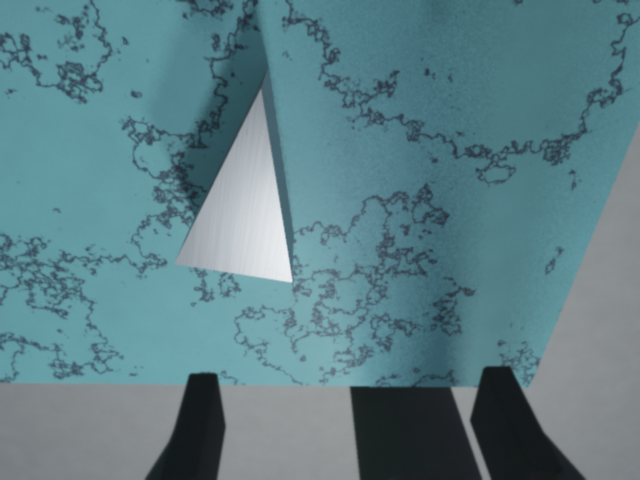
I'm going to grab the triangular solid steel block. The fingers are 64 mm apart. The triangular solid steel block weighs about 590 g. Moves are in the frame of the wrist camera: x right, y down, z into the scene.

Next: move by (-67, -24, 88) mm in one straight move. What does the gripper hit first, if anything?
The triangular solid steel block
